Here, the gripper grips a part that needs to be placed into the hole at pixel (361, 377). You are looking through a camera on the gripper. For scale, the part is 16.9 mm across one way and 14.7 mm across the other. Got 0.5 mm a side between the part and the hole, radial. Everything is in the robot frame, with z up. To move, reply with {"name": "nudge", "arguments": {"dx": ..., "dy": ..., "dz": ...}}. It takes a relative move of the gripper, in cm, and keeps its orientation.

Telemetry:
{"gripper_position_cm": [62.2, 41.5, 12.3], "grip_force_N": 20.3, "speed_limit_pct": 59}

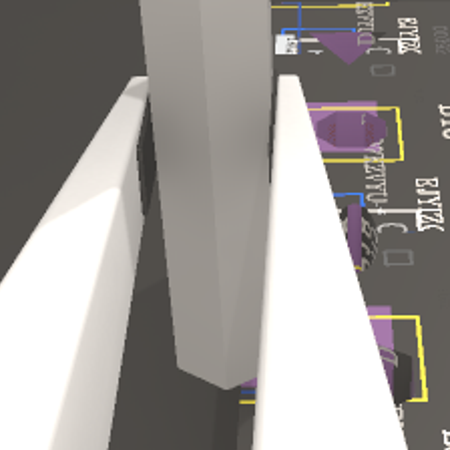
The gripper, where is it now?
[62.2, 41.5, 12.3]
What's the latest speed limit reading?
59%
